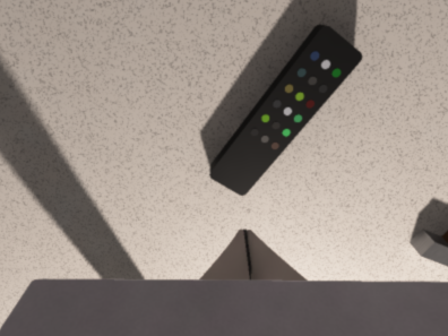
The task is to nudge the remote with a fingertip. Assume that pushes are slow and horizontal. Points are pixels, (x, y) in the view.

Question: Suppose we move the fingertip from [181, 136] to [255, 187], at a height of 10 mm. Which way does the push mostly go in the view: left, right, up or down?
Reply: right

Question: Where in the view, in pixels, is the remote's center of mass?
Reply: [277, 118]

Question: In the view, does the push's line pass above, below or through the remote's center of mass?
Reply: Below it

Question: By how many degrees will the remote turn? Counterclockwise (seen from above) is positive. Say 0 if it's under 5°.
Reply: 29
